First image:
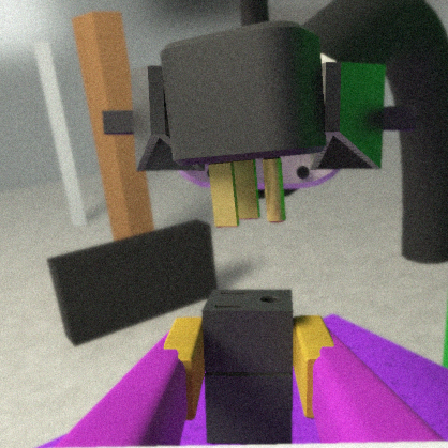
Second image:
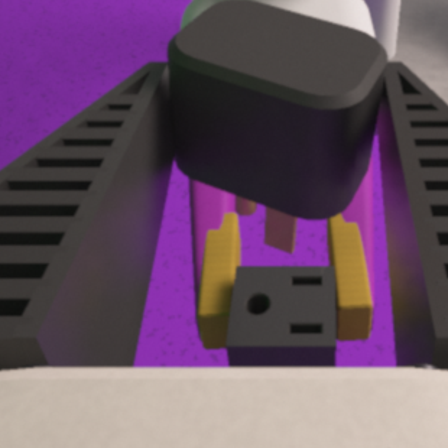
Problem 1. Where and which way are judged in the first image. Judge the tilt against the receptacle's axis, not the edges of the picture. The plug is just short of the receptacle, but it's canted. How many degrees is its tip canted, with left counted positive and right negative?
-5°
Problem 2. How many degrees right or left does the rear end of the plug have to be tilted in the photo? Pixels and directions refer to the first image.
5° right.
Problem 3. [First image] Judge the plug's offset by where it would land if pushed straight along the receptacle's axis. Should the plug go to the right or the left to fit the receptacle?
It should go to the left.
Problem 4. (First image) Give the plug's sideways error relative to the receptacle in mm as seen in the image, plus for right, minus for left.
+2.0 mm
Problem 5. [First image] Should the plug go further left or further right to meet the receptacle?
left
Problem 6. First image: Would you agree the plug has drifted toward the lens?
Yes
